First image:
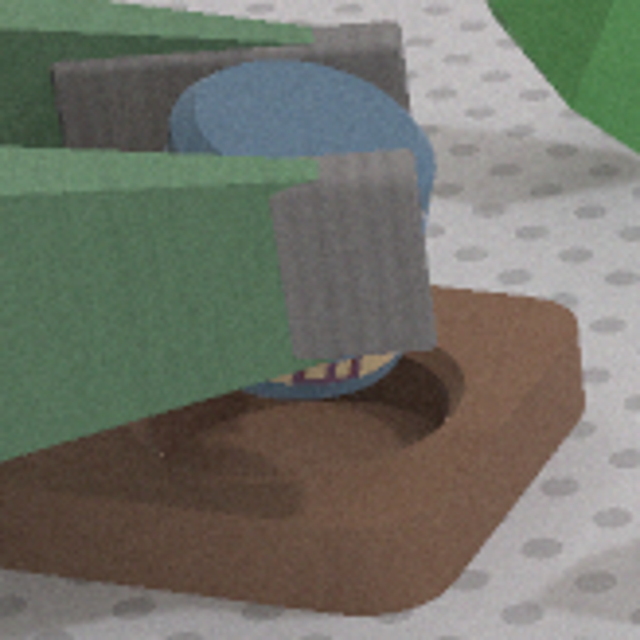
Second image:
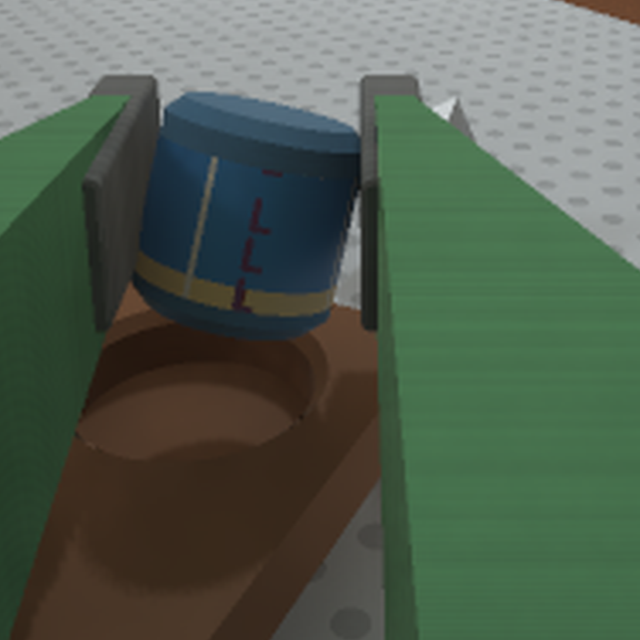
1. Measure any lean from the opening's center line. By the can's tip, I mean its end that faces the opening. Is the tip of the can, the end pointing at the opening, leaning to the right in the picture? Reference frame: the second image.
No
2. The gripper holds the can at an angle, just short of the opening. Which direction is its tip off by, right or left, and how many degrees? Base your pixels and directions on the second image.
Left, 15 degrees
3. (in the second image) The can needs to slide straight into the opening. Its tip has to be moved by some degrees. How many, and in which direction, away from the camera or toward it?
12 degrees, away from the camera.
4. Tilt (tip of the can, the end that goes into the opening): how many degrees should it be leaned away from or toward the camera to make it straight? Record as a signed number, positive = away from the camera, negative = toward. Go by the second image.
12°
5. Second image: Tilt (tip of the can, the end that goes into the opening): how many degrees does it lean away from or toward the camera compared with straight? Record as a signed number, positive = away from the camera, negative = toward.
-12°
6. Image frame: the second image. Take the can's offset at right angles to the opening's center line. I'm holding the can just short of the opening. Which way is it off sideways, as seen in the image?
Right.
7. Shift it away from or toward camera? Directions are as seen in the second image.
Away
